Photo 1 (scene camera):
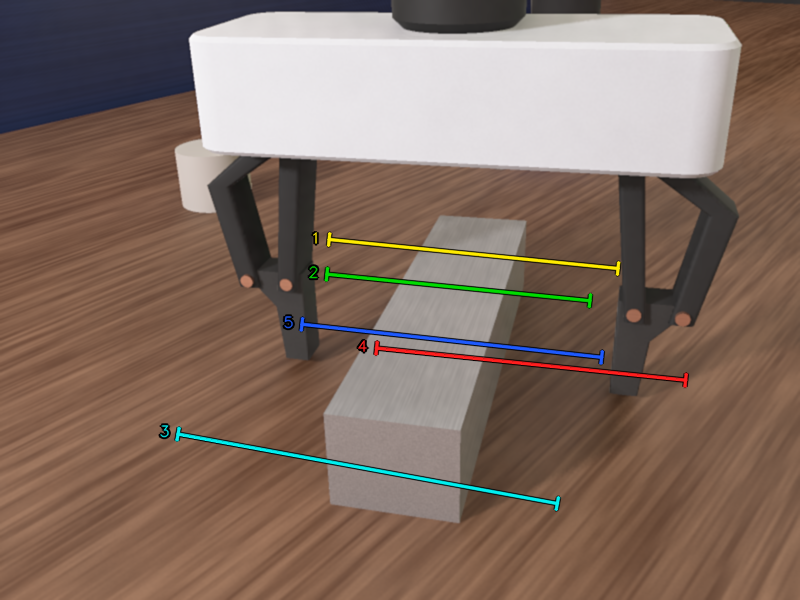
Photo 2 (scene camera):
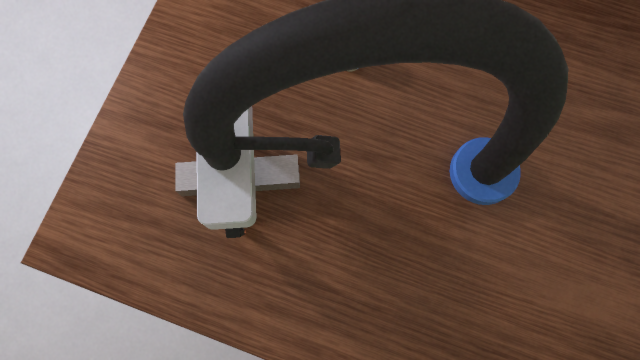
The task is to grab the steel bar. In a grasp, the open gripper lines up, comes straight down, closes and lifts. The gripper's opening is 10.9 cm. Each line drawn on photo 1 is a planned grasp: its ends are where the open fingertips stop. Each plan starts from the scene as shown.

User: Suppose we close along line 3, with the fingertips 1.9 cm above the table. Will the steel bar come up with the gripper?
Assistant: No.

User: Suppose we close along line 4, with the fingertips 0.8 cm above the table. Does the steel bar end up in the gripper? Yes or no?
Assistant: Yes

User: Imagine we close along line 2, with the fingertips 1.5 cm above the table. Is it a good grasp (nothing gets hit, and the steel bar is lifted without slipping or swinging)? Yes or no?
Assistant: No

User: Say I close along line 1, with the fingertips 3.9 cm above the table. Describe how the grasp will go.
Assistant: The fingers miss it, and close on air.
